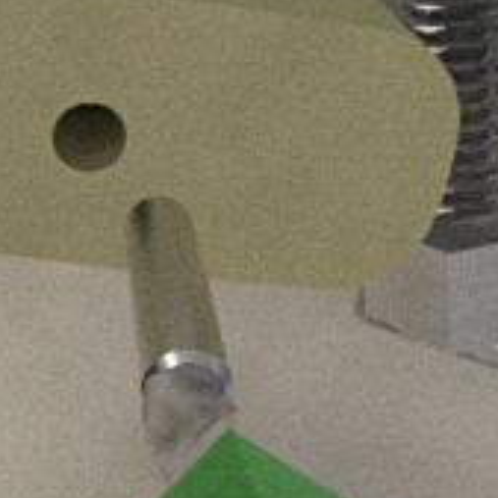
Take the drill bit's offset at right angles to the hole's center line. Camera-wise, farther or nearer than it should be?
Farther

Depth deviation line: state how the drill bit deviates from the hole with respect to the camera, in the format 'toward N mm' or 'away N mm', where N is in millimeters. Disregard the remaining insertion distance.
away 5.6 mm

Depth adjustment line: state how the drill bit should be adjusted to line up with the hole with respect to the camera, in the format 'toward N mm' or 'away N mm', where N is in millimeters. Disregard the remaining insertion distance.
toward 5.6 mm

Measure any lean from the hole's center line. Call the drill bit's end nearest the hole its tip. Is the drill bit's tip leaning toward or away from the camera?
It's leaning away from the camera.

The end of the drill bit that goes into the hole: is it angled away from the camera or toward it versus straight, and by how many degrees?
Away from the camera, 4°

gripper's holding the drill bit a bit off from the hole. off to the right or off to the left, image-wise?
to the right
